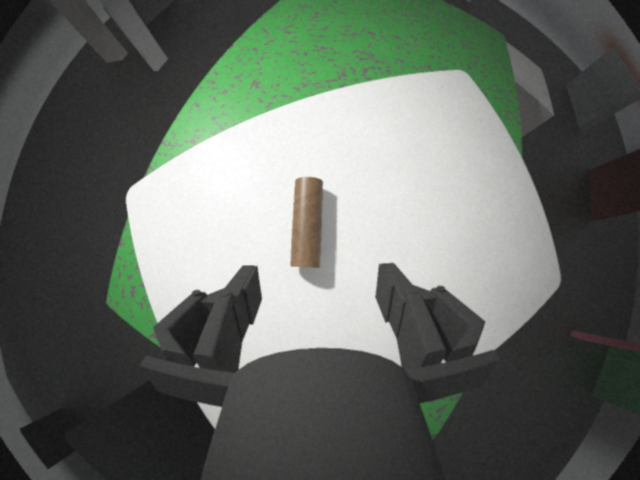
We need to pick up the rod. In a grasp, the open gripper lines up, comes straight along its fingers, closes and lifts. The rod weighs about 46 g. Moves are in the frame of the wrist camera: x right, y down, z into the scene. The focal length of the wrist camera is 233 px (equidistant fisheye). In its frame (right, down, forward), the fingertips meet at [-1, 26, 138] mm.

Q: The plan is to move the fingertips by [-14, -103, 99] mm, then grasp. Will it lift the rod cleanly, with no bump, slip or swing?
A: No.

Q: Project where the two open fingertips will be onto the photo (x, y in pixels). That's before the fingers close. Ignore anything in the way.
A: [272, 167] and [339, 166]
